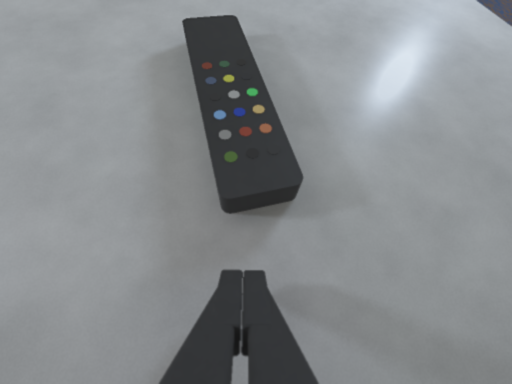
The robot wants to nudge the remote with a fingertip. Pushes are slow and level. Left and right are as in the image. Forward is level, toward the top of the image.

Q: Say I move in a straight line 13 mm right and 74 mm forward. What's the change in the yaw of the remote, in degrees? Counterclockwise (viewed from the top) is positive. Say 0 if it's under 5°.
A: 7

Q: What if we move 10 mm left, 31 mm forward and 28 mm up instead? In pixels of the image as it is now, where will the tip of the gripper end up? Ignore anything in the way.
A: [220, 187]

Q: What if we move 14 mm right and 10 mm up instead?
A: [276, 276]
